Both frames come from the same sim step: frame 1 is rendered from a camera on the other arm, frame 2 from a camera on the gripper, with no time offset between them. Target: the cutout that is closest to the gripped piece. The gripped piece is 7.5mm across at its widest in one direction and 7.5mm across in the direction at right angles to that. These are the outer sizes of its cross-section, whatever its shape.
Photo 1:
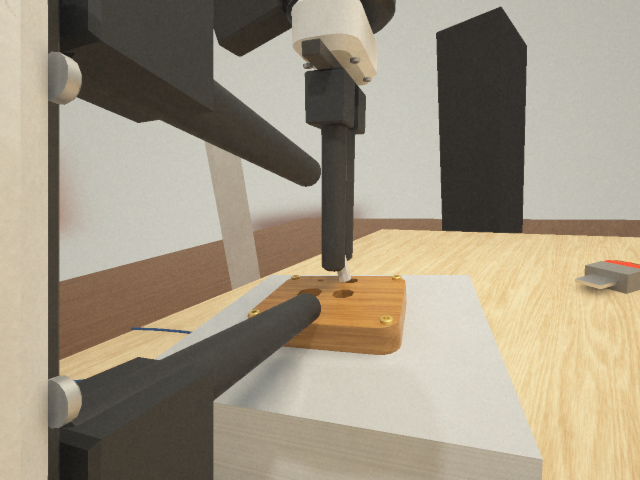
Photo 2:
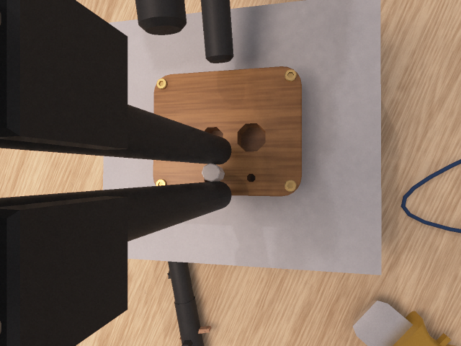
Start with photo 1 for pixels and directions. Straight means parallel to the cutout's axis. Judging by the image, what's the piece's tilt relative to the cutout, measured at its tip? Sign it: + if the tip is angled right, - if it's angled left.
8°
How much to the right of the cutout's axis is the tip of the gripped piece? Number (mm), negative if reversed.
-3.6
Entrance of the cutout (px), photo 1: (351, 280)
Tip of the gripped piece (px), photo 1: (345, 280)
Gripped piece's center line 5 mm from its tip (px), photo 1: (343, 272)
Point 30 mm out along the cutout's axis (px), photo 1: (346, 235)
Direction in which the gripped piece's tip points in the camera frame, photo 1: [0.26, 0.95, 0.17]
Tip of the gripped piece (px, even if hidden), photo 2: (217, 174)
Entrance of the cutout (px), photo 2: (211, 177)
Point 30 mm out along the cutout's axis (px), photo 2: (193, 177)
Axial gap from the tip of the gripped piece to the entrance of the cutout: 1.1 mm
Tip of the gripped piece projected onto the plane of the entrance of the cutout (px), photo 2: (217, 174)
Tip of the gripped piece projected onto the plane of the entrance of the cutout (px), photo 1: (345, 281)
